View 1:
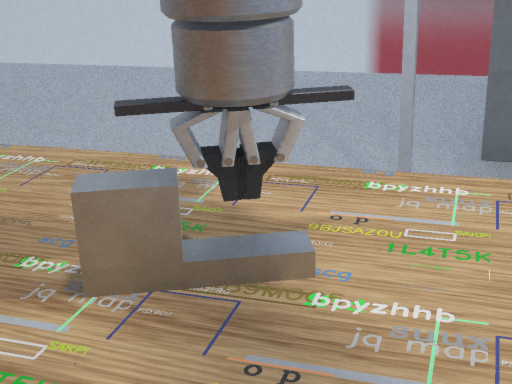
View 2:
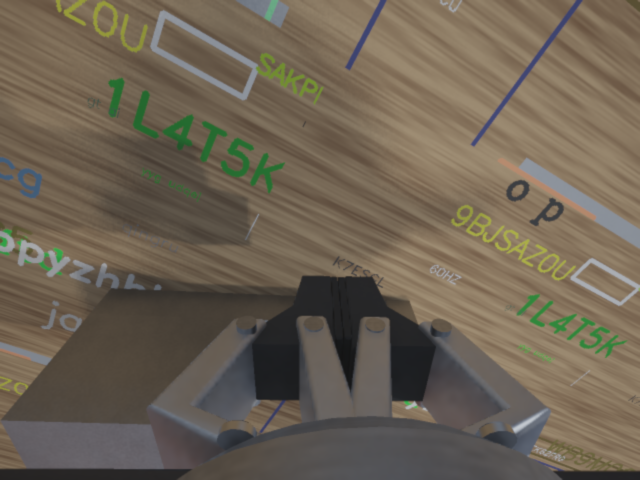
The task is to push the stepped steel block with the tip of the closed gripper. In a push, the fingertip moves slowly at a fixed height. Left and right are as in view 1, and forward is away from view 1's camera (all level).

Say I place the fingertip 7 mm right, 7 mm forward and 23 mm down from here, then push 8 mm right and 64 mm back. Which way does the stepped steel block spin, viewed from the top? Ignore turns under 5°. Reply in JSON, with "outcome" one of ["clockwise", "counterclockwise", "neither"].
{"outcome": "clockwise"}
